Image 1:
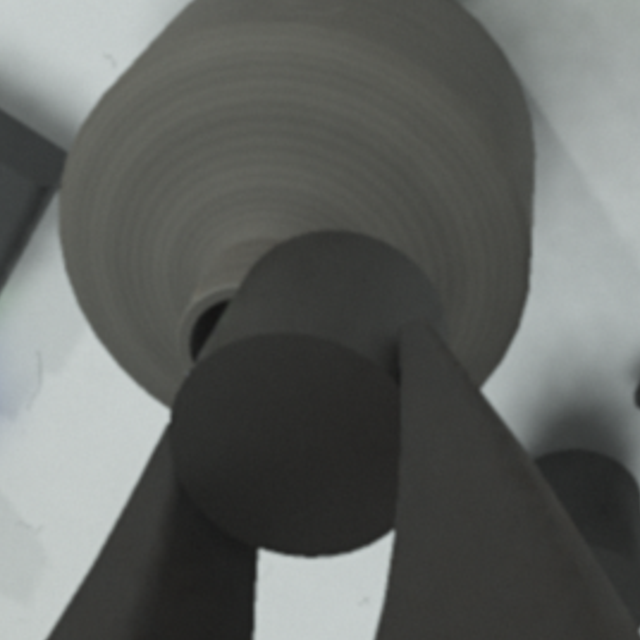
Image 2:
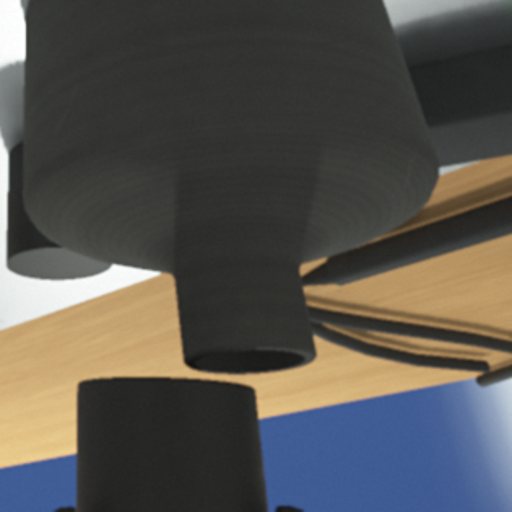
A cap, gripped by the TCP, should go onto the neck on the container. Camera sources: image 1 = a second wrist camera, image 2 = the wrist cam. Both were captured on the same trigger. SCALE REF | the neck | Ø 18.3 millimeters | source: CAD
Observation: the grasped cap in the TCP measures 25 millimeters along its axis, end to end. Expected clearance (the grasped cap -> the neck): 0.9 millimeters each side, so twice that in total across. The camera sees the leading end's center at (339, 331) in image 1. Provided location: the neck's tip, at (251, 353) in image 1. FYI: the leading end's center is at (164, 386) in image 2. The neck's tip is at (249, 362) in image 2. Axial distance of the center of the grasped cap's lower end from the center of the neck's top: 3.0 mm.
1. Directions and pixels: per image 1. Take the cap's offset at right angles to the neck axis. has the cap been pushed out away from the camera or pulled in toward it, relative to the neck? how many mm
pulled in toward the camera, 8.7 mm
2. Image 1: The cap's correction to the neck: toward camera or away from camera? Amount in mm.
Away from camera, 8.7 mm.
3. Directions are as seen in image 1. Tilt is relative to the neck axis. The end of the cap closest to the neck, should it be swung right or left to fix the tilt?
It should be swung left.
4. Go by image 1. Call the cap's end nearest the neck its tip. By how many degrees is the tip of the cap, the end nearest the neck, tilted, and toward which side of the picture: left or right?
2° to the right
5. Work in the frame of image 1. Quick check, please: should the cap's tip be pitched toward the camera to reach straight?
Yes
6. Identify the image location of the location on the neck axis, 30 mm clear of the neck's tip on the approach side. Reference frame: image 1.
(183, 520)
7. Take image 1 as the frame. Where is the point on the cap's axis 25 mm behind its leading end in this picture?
(296, 449)
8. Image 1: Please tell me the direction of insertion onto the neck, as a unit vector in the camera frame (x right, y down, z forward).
[0.16, -0.55, 0.82]
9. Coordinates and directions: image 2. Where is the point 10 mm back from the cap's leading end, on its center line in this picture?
(169, 476)
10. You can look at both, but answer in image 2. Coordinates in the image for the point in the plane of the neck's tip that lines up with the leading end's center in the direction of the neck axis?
(162, 361)
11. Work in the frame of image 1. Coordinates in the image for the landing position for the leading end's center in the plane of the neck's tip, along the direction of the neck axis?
(343, 318)
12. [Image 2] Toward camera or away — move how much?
2.7 mm away from the camera.
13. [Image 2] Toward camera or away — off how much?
2.7 mm toward the camera.
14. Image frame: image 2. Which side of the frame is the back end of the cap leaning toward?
Left
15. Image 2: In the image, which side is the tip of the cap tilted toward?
Right
